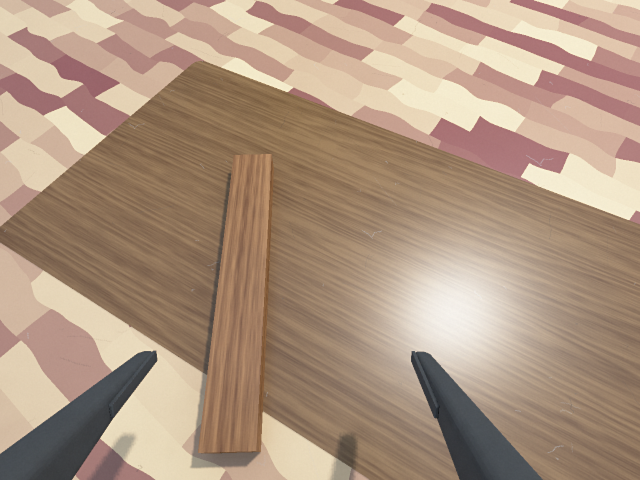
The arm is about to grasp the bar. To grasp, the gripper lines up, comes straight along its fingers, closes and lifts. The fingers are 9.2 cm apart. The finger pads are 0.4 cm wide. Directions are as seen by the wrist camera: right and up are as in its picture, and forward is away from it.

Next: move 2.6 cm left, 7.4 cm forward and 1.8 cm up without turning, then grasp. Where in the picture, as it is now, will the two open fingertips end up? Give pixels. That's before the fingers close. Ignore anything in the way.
[168, 282] and [332, 282]

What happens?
It's held firmly, and lifts cleanly.
